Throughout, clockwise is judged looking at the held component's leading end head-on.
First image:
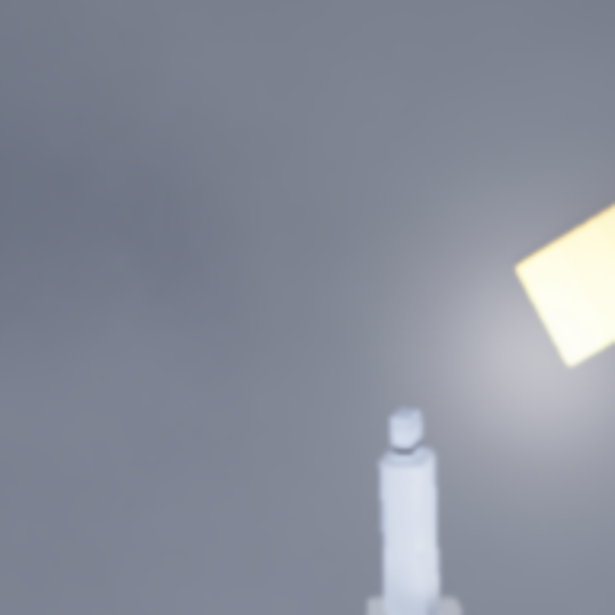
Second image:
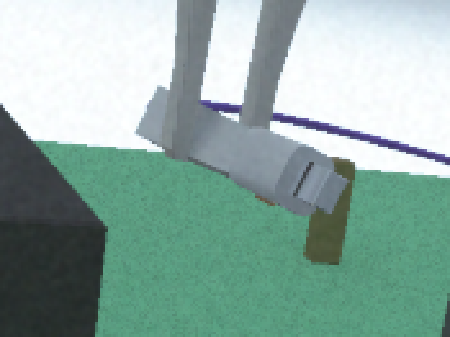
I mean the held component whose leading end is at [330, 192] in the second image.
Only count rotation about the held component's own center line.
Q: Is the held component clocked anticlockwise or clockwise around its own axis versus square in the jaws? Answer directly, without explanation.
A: clockwise
